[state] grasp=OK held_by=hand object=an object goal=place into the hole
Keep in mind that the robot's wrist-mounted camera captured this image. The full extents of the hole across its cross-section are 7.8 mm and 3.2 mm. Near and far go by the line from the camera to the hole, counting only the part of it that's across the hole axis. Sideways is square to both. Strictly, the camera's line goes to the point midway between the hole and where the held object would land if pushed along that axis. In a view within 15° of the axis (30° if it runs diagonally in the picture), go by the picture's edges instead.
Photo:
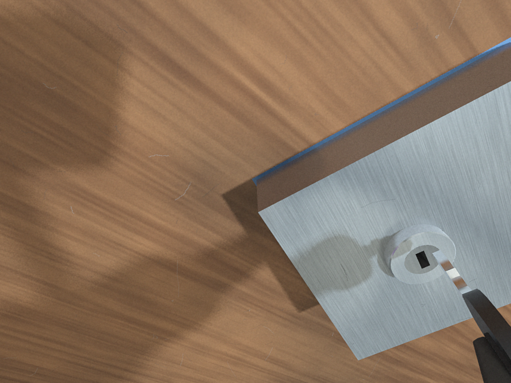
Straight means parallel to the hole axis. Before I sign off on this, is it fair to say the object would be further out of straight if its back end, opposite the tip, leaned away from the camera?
Yes
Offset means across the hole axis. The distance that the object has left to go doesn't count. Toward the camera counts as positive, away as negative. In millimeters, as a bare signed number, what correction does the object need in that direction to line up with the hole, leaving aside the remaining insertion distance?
-8.9
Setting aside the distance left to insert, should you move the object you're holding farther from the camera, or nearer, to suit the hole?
Farther
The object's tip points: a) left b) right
b
